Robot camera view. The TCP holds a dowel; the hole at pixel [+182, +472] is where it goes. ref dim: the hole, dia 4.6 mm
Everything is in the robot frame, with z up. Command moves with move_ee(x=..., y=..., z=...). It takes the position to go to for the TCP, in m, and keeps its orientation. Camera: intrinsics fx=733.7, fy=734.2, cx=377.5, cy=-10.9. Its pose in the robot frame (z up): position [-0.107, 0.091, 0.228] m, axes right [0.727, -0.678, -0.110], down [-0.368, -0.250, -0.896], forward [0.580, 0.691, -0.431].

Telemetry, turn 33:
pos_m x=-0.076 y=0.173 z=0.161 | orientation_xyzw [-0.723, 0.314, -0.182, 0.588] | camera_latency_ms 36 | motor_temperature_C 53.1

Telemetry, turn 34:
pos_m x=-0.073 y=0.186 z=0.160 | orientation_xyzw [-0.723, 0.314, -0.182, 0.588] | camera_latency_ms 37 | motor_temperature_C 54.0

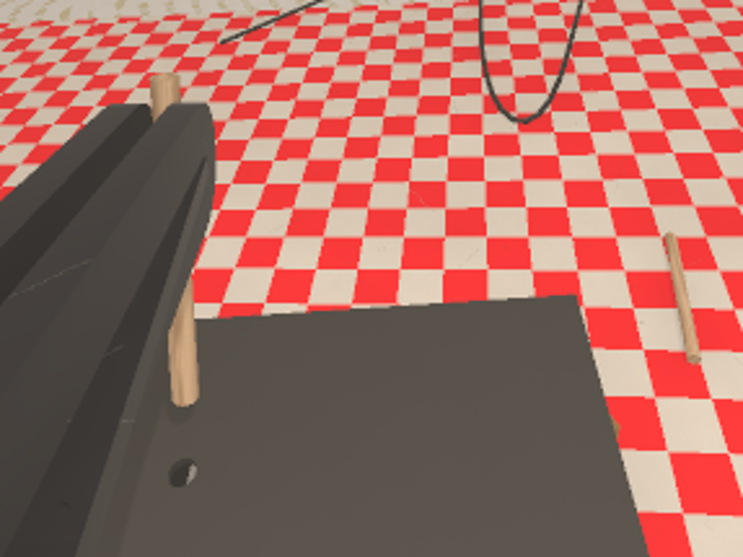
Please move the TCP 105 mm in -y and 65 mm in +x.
move_ee(x=-0.008, y=0.081, z=0.160)
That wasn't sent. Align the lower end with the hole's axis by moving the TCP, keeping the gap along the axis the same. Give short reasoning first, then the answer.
Now at x=-0.073 y=0.186 z=0.160
Move by x=-0.005 y=-0.004 z=0.000
x: -0.073 - 0.005 = -0.078
y: 0.186 - 0.004 = 0.182
z: 0.160 + 0.000 = 0.160
So: move_ee(x=-0.078, y=0.182, z=0.160)
